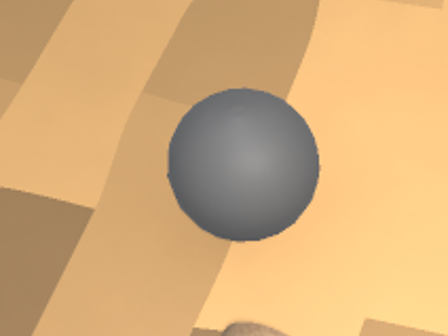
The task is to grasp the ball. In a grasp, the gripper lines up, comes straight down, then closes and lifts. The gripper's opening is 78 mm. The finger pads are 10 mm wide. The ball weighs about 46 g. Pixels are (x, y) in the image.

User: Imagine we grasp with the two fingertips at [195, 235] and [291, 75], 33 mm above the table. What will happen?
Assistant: It's held firmly, and lifts cleanly.
